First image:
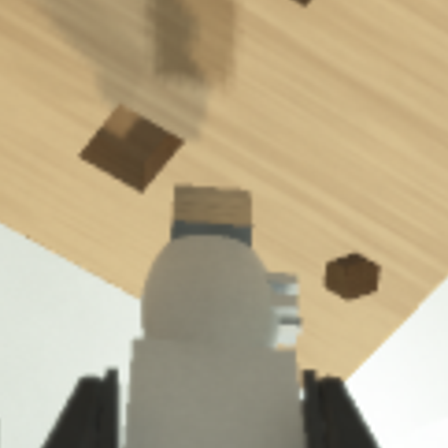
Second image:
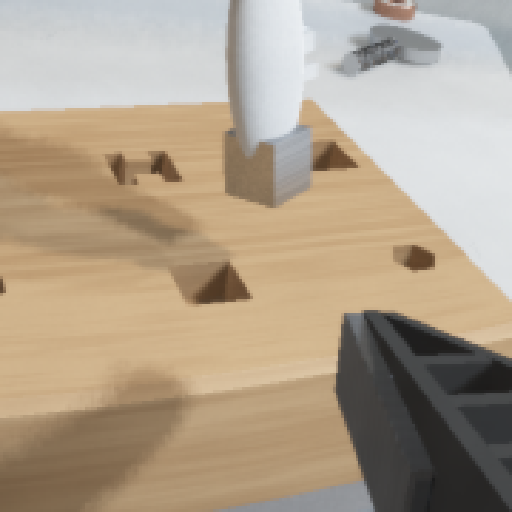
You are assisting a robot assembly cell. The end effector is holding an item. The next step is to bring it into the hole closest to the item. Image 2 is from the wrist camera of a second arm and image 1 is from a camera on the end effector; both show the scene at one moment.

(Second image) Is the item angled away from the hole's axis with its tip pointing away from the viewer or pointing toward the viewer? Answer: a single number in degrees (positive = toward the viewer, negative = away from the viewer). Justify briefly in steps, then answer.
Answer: If it were straight, the item would be seen about 61° from end-on
It's seen about 67° from end-on
Its tail end leans 67 - 61 = 6° away from the viewer, so its tip points toward the viewer
Answer: 6
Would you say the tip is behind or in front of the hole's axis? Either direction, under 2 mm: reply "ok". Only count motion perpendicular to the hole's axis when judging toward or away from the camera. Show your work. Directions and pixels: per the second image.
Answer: The second image: tip at (268, 192), hole at (209, 282)
The first image: tip at (209, 220), hole at (131, 149)
Let g be the gap along the axis, d the offset away from the second image's camera, and s the offset to the right in the second image
s ≈ 6.7 mm
In the second image it looks 15.1 mm out along the axis: 0.82 g + 0.57 d - 0.02 s = 15.1
In the first image it looks 7.9 mm out along the axis: 0.59 g - 0.46 d + 0.66 s = 7.9
Solving: g = 12.6 mm, d = 8.6 mm
Answer: behind
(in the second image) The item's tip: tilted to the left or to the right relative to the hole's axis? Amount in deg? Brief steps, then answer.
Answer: Tip at (268, 192)
20 mm back along its center line: (266, 66)
If it were straight, that would be at (287, 72)
The difference has a component of 22.4 px to the left
At about 6.82 px/mm, that's 22.4 / 6.82 = 3.3 mm
Its tail end leans asin(3.3 / 20) = 9° that way, so its tip points to the right
Answer: 9 deg right
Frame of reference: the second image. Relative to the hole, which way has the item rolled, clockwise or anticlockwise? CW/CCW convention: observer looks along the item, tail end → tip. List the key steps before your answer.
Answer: Across its tip, its midline runs from (244, 185) to (292, 198)
Matched to the hole, that would run from (256, 182) to (280, 202)
So it's rolled about 30° anticlockwise
Answer: anticlockwise
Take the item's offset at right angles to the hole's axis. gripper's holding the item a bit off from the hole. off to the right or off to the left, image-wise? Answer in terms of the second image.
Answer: to the right
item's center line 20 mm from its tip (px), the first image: (210, 302)
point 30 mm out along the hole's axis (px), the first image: (116, 302)
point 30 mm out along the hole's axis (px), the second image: (235, 104)
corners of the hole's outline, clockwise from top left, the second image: (166, 266), (229, 260), (253, 298), (187, 306)
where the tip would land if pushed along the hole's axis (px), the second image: (256, 259)
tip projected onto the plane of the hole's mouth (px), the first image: (210, 160)
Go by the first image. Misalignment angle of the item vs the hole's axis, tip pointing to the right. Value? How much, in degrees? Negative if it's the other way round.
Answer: 0
